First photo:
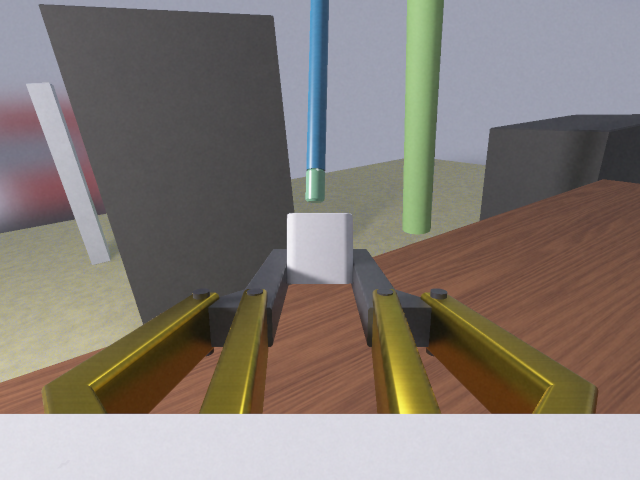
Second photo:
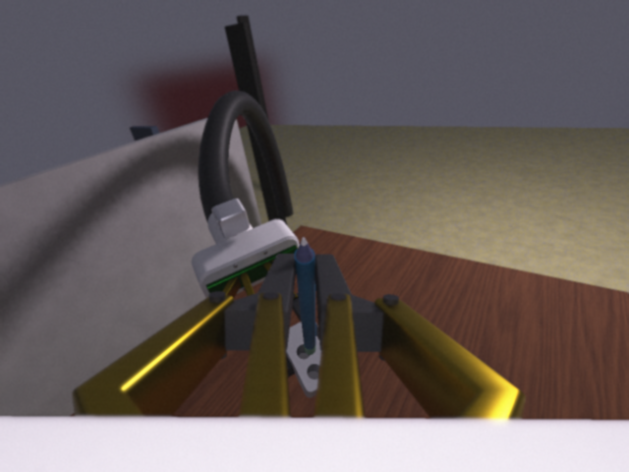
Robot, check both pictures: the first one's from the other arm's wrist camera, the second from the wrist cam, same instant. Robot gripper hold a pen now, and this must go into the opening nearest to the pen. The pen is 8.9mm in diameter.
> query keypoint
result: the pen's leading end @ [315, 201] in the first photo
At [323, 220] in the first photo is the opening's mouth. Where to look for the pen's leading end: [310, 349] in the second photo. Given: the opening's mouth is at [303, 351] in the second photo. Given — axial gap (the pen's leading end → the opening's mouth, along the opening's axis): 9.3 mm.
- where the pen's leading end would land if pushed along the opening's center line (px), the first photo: [315, 221]
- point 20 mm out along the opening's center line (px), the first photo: [323, 177]
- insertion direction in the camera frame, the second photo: [-0.03, 0.56, 0.83]
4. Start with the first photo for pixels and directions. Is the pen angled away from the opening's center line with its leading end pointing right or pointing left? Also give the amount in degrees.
1° left
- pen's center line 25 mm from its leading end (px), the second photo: [309, 338]
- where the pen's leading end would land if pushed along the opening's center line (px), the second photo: [309, 352]
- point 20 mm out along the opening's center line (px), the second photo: [303, 344]
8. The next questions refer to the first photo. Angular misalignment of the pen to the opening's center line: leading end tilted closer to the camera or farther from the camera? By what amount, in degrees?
2° farther
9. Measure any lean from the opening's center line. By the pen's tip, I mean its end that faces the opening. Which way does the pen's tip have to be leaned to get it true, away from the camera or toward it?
Toward
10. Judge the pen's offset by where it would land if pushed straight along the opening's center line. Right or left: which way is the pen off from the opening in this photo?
It's off to the left.
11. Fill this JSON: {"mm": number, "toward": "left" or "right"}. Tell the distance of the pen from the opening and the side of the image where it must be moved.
{"mm": 3.8, "toward": "right"}
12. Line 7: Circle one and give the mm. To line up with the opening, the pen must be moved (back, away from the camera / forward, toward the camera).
Forward, toward the camera, 3.0 mm
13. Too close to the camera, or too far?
Too far.
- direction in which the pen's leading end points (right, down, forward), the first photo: [-0.02, 1.00, -0.04]
